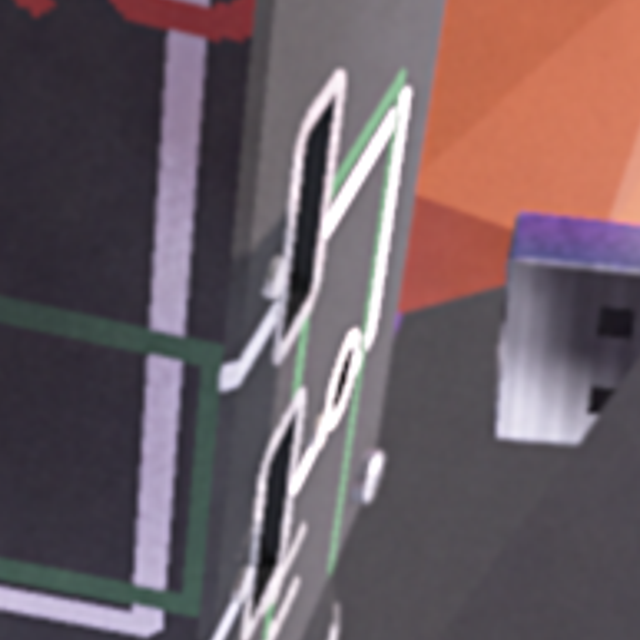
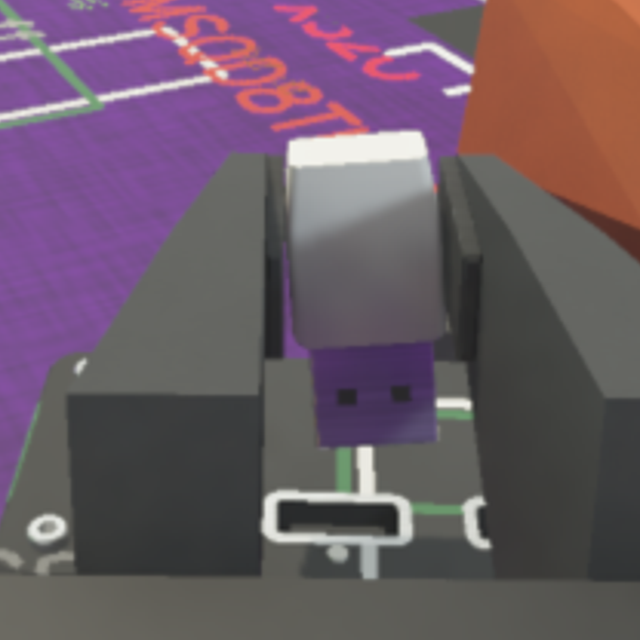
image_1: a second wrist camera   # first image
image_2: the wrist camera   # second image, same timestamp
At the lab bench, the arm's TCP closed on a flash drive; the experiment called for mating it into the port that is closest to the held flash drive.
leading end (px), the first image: [503, 325]
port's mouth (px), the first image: [308, 218]
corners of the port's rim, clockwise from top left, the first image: [337, 87], [312, 291], [279, 347], [303, 135]
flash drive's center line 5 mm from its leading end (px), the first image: [600, 334]
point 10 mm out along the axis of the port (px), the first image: [505, 264]
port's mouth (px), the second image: [337, 518]
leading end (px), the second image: [376, 435]
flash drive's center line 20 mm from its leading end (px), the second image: [363, 250]
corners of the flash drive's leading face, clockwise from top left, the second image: [315, 427], [434, 419], [438, 443], [316, 451]
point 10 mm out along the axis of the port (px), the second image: [339, 437]
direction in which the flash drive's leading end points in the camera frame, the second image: [0.08, 0.97, 0.25]
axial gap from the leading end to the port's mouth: 11 mm
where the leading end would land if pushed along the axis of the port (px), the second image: [372, 521]
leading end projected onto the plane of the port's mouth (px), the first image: [299, 279]
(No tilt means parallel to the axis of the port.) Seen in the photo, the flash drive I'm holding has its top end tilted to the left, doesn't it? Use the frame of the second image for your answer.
Yes
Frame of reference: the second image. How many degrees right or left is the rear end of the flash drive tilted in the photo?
5° left.
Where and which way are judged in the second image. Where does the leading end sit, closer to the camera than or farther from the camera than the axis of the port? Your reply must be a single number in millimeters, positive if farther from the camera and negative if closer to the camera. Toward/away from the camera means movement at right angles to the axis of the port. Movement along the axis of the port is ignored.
0
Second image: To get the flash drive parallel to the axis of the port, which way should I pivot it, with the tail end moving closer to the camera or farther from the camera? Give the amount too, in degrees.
5° closer
